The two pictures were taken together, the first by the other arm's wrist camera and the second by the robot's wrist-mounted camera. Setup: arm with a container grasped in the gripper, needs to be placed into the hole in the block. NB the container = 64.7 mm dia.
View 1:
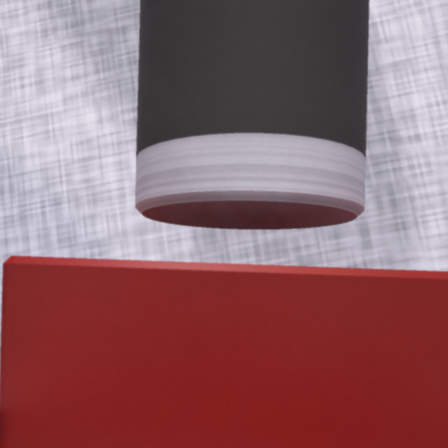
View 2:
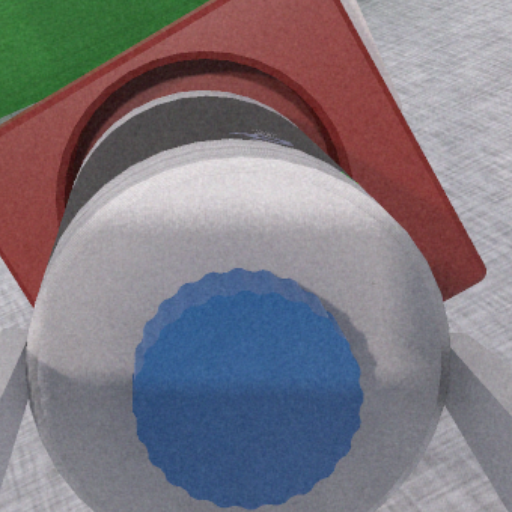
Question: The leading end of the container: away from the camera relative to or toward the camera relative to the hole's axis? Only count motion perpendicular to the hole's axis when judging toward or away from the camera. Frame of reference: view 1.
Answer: away
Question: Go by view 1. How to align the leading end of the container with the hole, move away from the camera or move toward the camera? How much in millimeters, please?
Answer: toward, 2 mm
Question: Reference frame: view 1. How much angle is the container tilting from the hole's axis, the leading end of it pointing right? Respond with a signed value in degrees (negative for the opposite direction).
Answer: +1
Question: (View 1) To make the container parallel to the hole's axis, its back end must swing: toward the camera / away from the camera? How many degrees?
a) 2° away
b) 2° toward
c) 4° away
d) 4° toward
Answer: b
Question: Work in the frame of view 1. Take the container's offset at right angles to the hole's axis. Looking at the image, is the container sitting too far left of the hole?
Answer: No
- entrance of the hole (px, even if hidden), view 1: [238, 267]
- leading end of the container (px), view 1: [247, 217]
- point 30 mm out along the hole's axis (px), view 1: [242, 161]
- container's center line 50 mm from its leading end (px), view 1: [251, 44]
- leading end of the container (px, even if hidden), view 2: [202, 223]
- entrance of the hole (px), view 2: [204, 201]
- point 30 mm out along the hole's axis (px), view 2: [208, 224]
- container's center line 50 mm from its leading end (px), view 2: [217, 279]
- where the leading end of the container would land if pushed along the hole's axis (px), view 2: [201, 212]
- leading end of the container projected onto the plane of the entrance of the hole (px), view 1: [245, 267]
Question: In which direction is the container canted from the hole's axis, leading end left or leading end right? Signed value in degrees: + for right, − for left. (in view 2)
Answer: -1
